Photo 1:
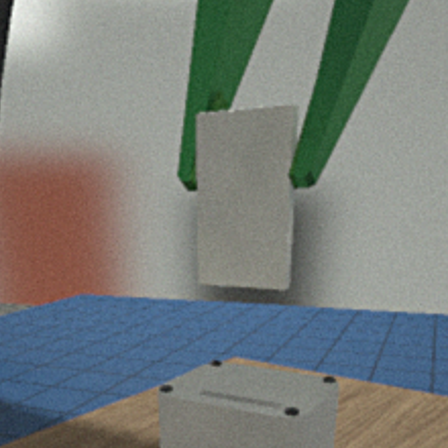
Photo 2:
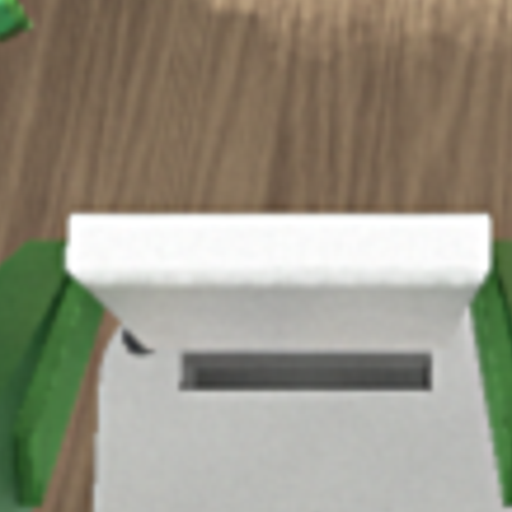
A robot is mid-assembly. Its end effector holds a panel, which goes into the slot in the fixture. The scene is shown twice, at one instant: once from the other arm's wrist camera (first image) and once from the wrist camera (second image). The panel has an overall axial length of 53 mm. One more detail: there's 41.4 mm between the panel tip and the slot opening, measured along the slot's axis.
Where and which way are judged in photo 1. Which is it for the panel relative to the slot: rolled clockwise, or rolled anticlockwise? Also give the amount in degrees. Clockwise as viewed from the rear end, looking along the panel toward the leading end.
0°
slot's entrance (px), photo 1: (240, 399)
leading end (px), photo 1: (242, 286)
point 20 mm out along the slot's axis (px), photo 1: (241, 346)
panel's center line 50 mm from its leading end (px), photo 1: (245, 120)
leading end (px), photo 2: (297, 331)
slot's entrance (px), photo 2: (305, 372)
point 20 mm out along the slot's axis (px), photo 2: (302, 354)
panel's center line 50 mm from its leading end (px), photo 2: (280, 248)
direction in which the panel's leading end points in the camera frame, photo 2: [0.00, 0.30, 0.95]
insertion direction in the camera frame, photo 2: [0.00, 0.30, 0.95]
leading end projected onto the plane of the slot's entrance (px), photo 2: (305, 372)
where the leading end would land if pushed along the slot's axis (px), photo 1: (240, 399)
